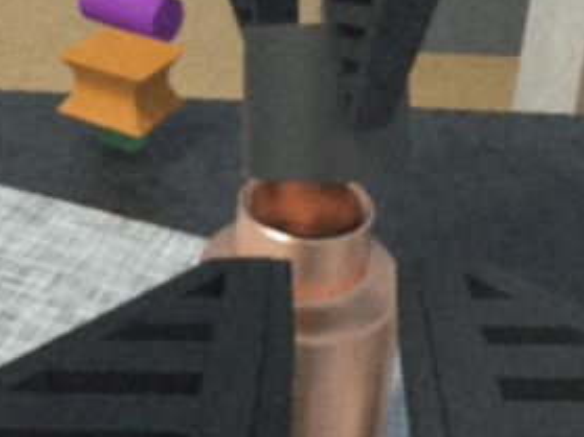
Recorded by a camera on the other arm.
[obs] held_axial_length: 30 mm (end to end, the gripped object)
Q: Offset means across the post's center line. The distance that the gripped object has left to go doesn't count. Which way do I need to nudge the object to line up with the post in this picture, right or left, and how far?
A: Left, 4 mm

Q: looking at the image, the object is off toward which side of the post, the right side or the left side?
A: the right side

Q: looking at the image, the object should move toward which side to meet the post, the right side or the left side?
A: the left side

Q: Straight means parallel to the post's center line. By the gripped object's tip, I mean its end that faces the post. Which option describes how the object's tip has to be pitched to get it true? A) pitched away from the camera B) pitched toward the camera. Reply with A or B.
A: A

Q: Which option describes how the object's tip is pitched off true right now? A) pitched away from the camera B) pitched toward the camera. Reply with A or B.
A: B

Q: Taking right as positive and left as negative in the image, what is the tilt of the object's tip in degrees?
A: 6°

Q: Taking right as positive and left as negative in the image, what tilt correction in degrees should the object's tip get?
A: -6°

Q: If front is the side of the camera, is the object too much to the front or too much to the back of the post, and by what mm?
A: Too much to the front, 7 mm.

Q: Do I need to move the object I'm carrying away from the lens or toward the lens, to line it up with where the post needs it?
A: I need to move it away from the lens.
